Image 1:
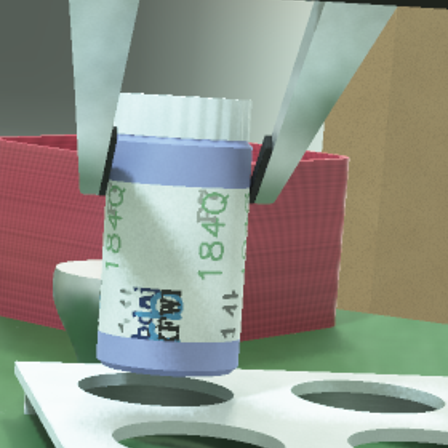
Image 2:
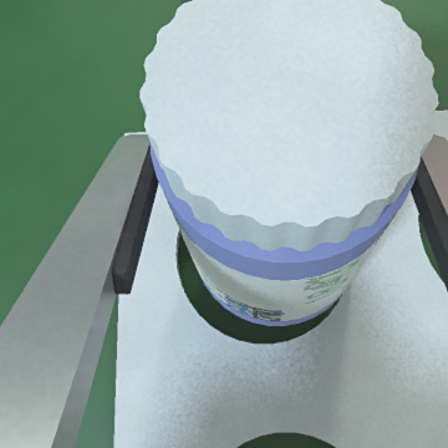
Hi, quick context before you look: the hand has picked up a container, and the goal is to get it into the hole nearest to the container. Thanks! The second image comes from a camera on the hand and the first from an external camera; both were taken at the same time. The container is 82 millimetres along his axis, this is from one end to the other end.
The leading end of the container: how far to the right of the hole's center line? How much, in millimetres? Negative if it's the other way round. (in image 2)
3
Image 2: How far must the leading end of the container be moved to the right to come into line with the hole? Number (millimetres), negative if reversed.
-3
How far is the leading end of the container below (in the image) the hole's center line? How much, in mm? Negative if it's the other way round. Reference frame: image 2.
-1
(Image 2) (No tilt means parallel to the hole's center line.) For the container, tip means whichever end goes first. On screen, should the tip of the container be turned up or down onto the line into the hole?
up
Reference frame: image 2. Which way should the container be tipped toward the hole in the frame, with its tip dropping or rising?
rising
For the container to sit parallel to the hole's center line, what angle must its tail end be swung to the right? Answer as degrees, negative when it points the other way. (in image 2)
0.2
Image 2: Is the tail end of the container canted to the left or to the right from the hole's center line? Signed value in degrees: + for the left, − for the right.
0.2
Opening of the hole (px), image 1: [155, 389]
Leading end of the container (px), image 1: [166, 367]
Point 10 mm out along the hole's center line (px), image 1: [157, 356]
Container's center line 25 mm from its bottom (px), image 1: [171, 285]
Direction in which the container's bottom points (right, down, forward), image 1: [-0.06, 0.99, 0.11]
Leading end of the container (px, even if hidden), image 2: [275, 237]
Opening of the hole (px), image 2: [263, 247]
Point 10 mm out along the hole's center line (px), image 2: [264, 239]
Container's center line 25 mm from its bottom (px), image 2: [278, 208]
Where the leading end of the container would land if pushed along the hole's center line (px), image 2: [275, 242]
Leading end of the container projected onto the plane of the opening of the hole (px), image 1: [165, 388]
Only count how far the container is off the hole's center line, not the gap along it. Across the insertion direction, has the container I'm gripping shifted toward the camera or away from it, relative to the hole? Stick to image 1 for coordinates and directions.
It has shifted away from the camera.
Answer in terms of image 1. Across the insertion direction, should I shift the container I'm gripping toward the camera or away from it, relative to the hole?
I should shift it toward the camera.
